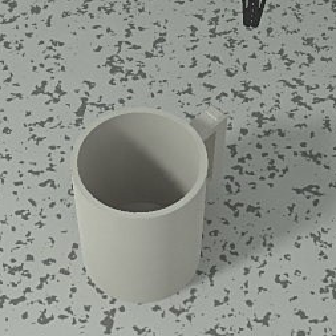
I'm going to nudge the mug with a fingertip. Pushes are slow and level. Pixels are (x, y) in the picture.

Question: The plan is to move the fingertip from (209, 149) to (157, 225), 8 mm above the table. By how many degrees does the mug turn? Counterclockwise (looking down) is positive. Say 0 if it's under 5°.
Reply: 0
